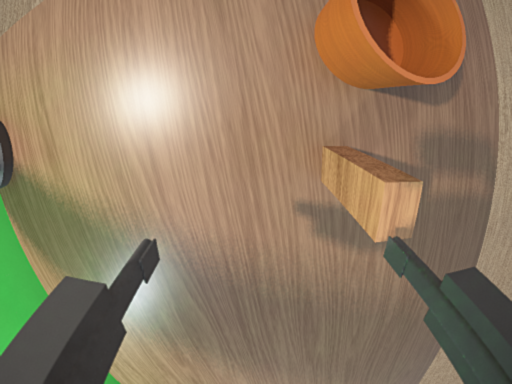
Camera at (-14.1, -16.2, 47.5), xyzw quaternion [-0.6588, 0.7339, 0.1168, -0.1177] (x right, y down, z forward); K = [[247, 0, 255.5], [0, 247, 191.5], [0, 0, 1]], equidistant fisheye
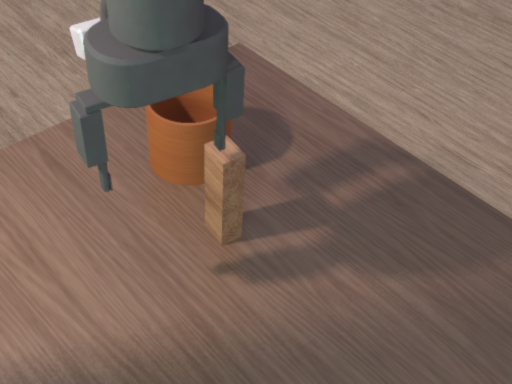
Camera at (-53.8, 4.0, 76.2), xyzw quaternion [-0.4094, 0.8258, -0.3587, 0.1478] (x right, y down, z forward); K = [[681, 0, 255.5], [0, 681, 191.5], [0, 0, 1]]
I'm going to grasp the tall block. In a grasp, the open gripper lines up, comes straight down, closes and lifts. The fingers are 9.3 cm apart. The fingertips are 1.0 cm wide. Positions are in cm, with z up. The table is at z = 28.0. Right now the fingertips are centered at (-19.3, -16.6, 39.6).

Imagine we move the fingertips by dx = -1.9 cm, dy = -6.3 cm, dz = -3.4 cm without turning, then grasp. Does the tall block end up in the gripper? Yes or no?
No

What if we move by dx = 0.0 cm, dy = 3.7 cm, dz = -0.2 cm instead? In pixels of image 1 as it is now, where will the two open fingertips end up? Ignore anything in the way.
(90, 249) and (301, 258)

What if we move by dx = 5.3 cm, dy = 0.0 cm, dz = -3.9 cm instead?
(163, 109) and (353, 112)

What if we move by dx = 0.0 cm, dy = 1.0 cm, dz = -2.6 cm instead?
(158, 222) and (345, 222)

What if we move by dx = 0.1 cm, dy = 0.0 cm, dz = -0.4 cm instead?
(160, 242) and (382, 240)
